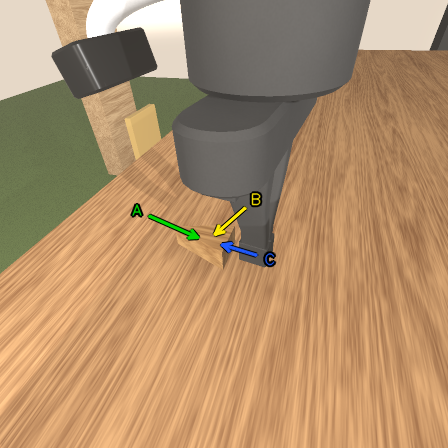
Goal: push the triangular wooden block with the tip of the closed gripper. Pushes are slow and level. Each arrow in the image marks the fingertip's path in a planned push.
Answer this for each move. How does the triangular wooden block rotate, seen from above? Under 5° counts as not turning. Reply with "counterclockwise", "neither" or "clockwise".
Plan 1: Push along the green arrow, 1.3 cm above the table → counterclockwise
